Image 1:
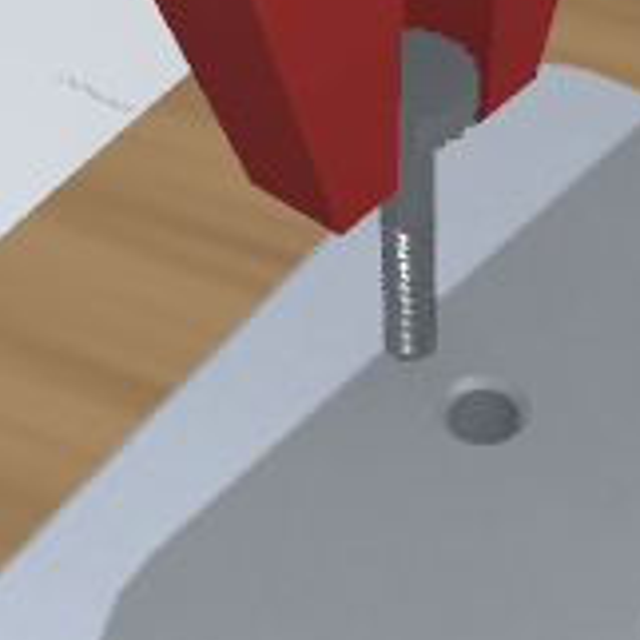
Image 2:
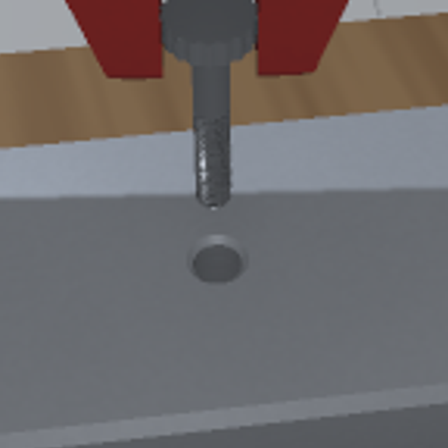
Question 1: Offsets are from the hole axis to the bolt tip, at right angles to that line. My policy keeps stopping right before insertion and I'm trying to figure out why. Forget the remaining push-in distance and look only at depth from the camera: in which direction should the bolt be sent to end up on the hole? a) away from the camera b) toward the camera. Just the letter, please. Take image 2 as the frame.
b

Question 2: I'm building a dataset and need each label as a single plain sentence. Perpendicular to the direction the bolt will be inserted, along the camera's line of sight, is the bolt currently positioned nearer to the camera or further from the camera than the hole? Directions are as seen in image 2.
It is positioned further from the camera.

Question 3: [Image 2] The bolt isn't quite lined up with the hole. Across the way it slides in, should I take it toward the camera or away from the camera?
toward
